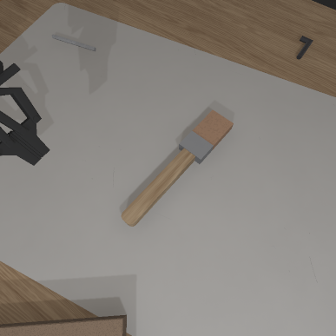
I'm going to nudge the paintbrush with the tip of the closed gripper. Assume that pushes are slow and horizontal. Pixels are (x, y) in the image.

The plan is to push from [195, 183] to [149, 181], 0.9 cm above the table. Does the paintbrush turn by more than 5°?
Yes
